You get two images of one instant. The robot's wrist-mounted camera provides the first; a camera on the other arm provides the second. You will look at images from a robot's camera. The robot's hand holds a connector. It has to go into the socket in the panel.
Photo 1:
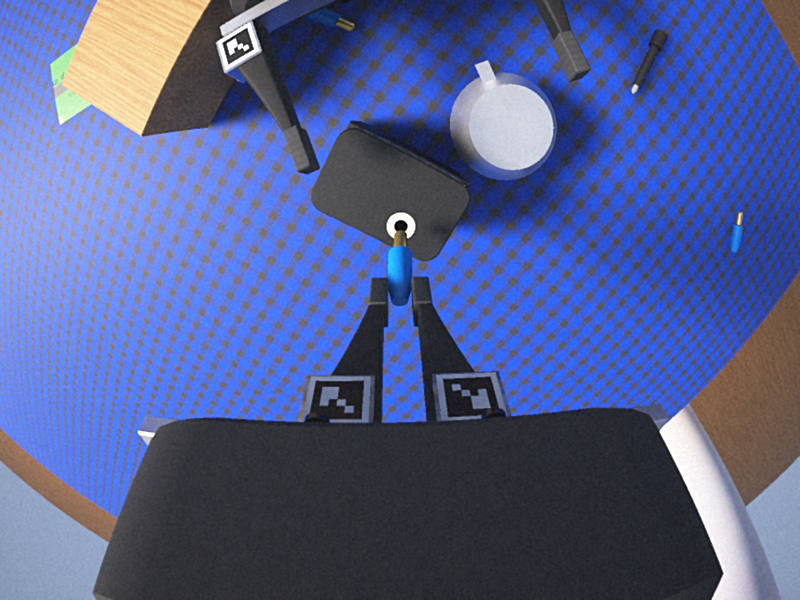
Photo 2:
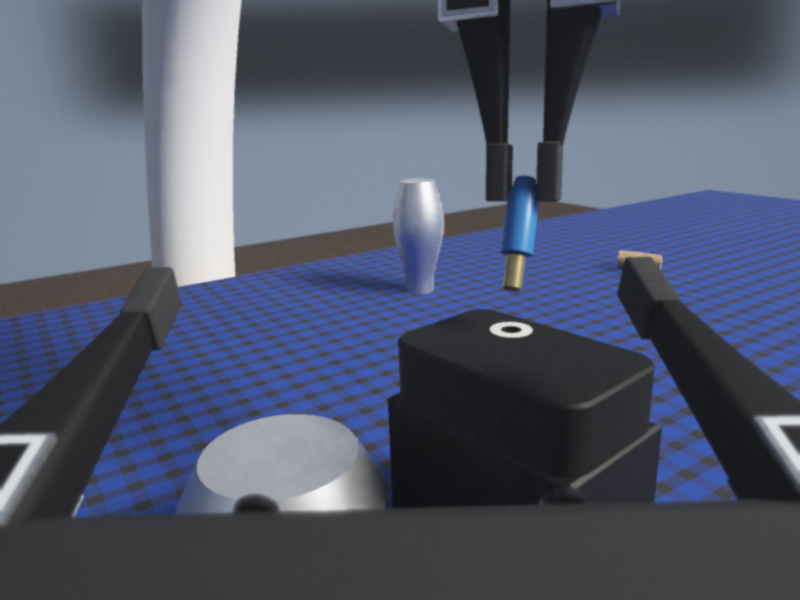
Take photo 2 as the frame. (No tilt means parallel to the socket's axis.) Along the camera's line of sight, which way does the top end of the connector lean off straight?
Away from the camera
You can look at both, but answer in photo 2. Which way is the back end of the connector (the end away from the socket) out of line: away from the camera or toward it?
Away from the camera
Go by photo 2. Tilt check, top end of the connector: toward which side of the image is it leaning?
Right
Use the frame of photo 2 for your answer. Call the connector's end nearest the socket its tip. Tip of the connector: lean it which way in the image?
Right
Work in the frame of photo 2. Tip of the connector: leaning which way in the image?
Left
